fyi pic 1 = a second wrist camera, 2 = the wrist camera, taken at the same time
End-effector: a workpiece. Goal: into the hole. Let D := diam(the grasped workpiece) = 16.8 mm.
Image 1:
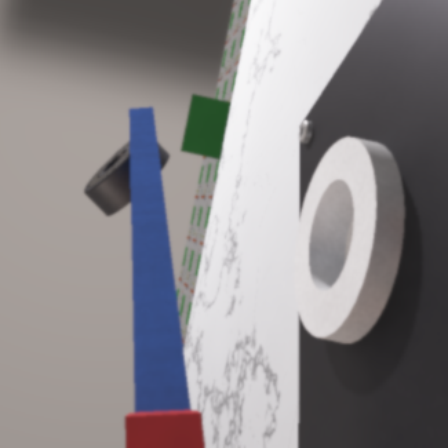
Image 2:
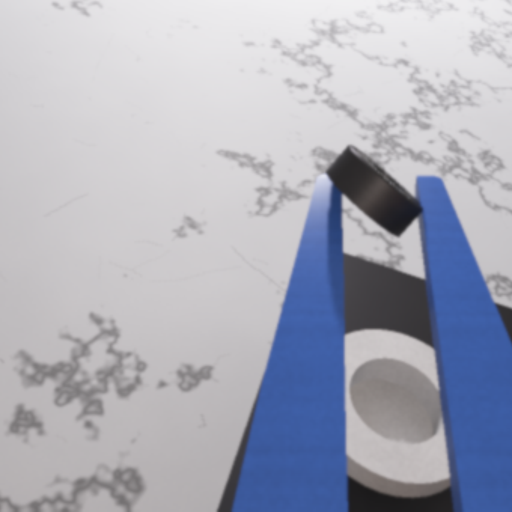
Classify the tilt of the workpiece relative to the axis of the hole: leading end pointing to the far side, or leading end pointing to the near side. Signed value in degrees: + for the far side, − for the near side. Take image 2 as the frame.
-29
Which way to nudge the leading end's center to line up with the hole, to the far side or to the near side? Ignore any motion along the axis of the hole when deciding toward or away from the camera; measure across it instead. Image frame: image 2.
near side
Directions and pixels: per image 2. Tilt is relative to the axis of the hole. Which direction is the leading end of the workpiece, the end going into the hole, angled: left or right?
left
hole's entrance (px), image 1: (329, 234)
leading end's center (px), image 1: (137, 184)
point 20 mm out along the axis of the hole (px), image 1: (205, 206)
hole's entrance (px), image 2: (397, 398)
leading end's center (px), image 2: (362, 203)
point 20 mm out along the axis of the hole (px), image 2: (434, 320)
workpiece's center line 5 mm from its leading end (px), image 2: (381, 181)
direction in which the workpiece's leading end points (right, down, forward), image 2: [-0.65, 0.75, 0.08]
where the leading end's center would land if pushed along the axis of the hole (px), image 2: (319, 325)
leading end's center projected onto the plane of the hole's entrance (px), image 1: (292, 219)
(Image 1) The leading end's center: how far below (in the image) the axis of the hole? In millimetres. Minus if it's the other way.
-1.1
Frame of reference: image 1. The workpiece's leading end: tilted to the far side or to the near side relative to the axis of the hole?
far side
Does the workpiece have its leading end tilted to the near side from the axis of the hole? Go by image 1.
no
